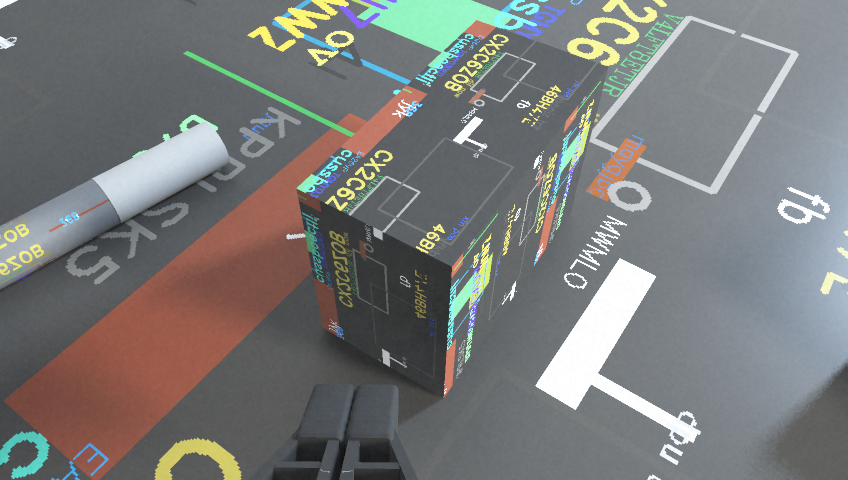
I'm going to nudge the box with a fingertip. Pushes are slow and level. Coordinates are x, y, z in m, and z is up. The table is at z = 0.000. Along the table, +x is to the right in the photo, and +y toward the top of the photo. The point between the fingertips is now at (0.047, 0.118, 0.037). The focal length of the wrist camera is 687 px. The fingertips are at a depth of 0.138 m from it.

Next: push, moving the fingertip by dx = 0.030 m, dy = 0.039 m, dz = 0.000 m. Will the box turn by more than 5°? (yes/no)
yes
